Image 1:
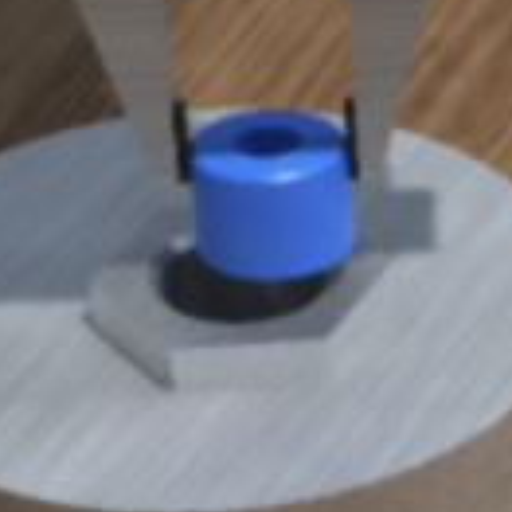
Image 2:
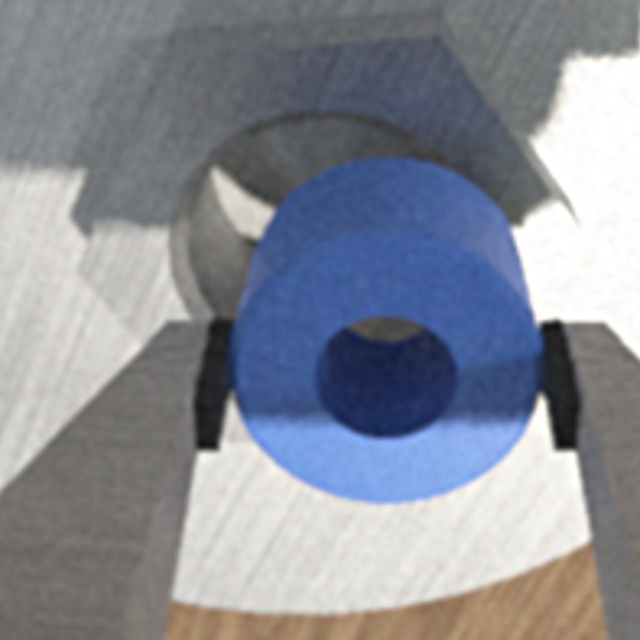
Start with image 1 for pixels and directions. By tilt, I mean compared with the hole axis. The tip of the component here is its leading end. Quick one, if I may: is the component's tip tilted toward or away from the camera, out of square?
Toward

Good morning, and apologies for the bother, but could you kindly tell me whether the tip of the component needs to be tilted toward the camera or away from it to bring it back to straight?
Away

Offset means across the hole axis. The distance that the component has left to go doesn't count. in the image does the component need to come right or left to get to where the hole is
left

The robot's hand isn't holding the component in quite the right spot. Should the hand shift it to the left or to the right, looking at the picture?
It should shift it to the left.
